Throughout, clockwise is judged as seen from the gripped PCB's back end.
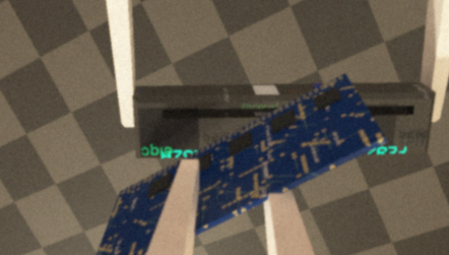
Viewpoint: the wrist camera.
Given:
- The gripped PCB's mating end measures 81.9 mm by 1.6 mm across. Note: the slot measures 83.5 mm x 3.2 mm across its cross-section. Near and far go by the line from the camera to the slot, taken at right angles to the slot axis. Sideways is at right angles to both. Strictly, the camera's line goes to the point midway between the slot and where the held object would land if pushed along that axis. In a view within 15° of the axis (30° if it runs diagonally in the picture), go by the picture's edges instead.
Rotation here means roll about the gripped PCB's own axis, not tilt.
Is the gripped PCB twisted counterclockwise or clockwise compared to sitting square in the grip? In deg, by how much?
Counterclockwise, 30°

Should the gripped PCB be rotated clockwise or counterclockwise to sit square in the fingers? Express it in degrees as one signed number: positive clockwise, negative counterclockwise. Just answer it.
30
